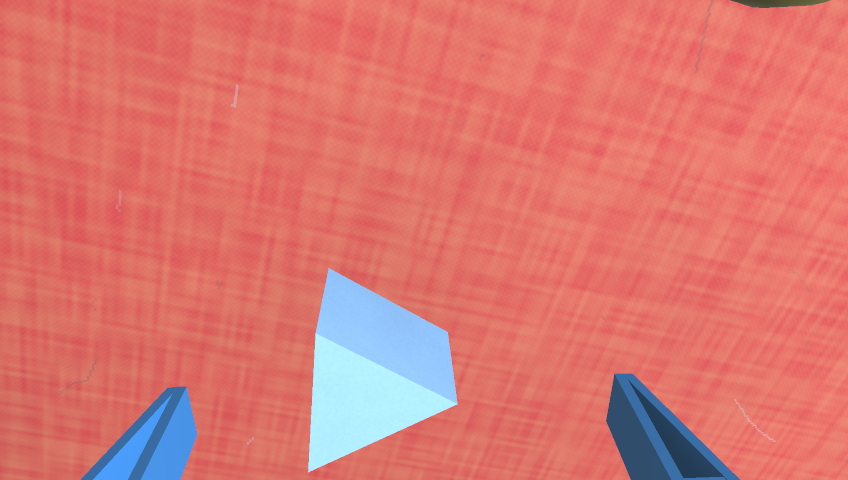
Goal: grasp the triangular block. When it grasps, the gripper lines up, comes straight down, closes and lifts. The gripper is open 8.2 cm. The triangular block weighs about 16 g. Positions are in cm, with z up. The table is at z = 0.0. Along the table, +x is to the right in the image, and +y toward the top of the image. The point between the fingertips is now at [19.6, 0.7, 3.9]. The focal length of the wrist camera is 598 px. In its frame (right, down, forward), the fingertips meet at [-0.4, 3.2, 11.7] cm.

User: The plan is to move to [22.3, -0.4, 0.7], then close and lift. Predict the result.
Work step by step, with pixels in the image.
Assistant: Open fingertips: [346, 355] and [667, 345]
Their height above the table: 0.7 cm
Way in: a finger hits the triangular block at [342, 430].
Answer: A finger hits the triangular block on the way in.
